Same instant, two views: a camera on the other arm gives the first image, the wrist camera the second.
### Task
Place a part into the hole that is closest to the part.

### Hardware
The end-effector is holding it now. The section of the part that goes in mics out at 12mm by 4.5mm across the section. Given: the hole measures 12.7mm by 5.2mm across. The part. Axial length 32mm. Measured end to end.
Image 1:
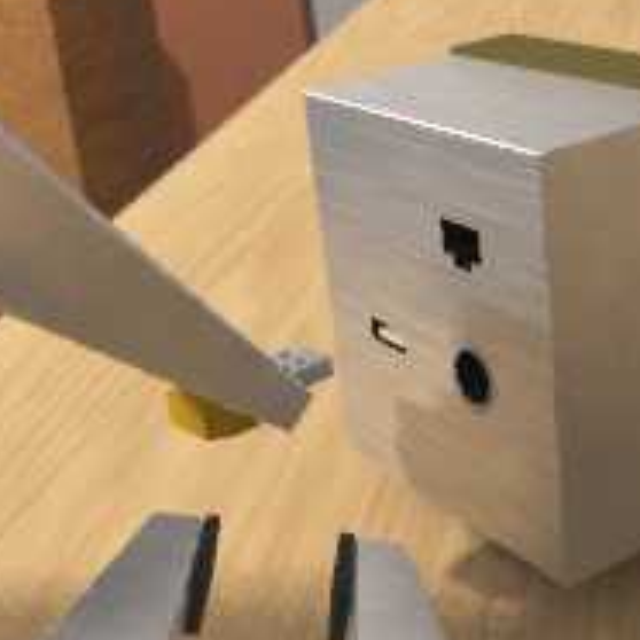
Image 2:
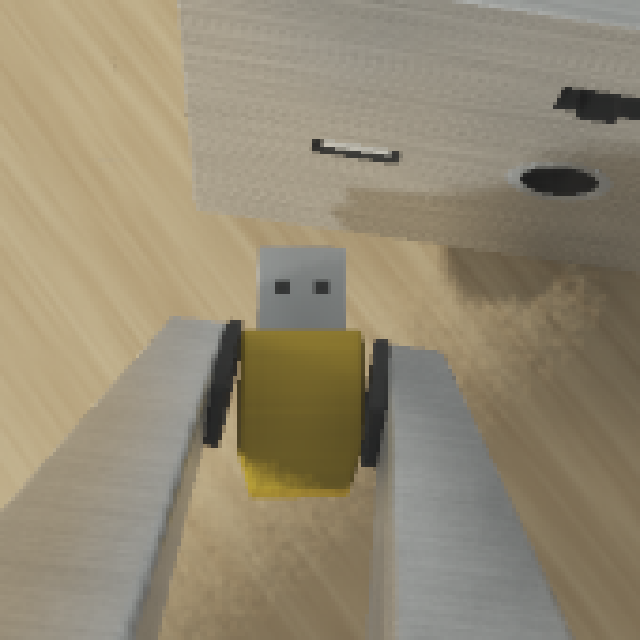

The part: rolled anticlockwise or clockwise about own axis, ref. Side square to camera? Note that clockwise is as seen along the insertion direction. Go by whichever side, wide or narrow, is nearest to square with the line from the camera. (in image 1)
Clockwise

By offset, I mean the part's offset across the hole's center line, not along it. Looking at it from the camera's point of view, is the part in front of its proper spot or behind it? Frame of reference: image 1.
behind

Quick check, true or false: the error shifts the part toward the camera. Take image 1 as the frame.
False
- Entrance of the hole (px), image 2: (356, 152)
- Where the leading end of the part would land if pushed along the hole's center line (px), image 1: (375, 336)
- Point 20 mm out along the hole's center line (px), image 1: (306, 364)
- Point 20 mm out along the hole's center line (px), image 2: (337, 288)
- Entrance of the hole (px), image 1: (388, 335)
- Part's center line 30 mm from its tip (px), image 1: (195, 411)
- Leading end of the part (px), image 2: (302, 251)
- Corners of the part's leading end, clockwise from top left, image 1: (296, 341), (332, 355), (334, 375), (299, 361)
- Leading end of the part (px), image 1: (315, 358)

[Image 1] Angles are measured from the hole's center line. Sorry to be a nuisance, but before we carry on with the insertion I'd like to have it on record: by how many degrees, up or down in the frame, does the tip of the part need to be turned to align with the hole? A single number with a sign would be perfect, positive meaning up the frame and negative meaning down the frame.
-3.5°

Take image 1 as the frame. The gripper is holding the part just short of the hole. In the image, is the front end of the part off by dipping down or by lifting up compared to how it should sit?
up
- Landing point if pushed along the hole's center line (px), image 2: (317, 151)

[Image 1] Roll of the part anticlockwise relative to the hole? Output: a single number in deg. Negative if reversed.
0.4
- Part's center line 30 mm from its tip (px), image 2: (299, 475)
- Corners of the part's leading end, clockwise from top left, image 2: (258, 246), (346, 247), (344, 256), (258, 256)

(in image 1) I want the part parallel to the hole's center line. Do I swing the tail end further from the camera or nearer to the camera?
Further

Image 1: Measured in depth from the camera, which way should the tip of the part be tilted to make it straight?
Toward the camera
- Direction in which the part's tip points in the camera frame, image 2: [-0.03, -0.91, 0.41]

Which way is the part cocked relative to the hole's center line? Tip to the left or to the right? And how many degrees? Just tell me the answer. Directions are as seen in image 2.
Left, 7.8°

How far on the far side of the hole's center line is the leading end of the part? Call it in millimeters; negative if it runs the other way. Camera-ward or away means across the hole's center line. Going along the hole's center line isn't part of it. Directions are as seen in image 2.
2

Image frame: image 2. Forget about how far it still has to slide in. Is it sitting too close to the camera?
No

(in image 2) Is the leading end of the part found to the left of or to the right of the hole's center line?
Left

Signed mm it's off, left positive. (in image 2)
5 mm
